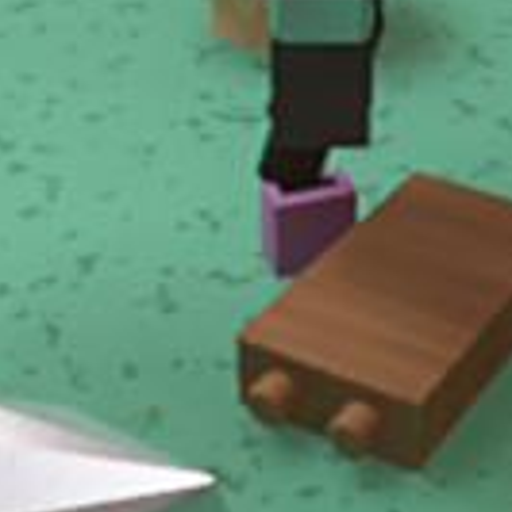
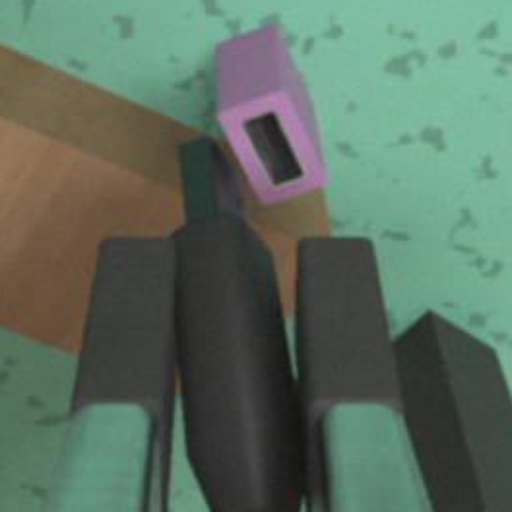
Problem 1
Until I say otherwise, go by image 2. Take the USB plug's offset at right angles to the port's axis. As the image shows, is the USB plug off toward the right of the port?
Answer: No
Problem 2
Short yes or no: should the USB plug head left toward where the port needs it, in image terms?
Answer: No
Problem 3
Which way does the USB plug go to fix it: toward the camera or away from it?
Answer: Away from the camera, 4.4 mm.
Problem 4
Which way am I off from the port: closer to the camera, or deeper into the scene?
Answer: Closer to the camera.
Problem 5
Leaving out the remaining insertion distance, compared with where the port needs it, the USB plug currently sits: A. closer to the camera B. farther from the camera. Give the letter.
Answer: A
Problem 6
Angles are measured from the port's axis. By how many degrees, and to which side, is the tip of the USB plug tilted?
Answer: 4.9° to the left
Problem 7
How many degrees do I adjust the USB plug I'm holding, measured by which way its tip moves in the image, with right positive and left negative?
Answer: 4.9°
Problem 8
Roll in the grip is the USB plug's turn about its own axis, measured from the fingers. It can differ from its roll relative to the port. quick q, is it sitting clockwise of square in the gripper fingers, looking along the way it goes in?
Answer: no
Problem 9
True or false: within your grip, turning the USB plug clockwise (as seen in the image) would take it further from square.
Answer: False
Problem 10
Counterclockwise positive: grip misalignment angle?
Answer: +21.8°
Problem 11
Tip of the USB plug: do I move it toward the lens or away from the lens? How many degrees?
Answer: Away from the lens, 17.8°
